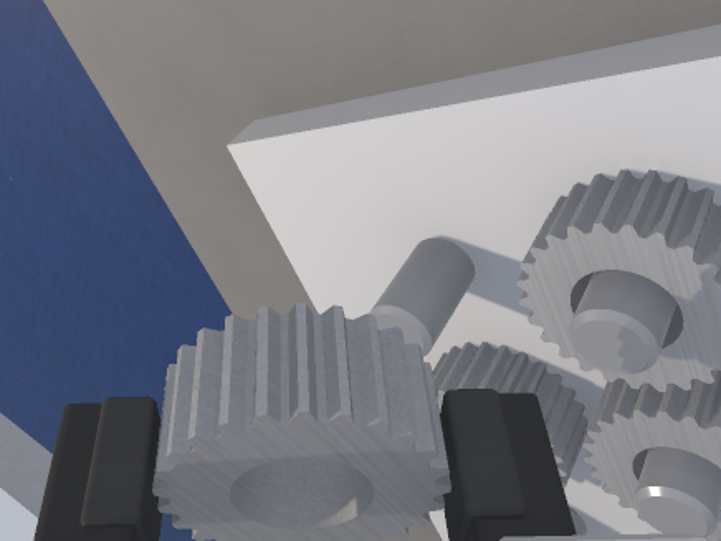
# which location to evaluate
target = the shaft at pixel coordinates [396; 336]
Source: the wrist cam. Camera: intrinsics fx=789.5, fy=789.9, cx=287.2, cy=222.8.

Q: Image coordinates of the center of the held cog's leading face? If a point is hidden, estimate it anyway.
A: [299, 390]

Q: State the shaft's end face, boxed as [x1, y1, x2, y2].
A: [370, 314, 423, 358]

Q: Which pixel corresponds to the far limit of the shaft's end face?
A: [386, 349]

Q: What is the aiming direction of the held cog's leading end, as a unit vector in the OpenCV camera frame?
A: [-0.01, -0.69, 0.73]

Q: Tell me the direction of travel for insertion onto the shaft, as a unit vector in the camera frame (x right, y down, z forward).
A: [0.53, -0.59, 0.61]

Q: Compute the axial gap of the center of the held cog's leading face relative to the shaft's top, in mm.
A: 39.1 mm

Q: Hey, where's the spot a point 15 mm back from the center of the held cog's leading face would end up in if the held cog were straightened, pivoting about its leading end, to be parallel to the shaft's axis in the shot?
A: [237, 476]

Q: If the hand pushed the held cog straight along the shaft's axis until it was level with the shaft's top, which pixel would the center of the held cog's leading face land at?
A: [420, 223]

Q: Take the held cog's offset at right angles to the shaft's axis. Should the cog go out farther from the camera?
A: Yes

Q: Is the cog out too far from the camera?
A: No

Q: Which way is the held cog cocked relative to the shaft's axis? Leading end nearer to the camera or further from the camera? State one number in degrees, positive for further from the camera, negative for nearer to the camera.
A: 11

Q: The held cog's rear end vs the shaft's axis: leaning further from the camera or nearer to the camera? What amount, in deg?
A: Nearer, 11°

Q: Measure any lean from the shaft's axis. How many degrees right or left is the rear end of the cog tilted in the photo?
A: 31° right.

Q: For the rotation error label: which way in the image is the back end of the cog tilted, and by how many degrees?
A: Right, 31°
